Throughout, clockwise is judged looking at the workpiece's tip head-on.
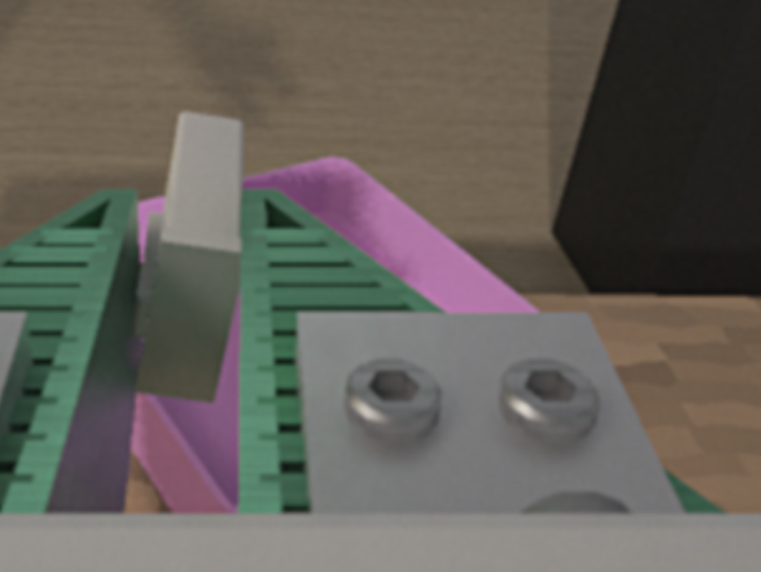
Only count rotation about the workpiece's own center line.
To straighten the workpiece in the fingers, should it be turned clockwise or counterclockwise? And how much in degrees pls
Clockwise, 10°

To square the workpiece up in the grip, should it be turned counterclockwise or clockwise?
Clockwise
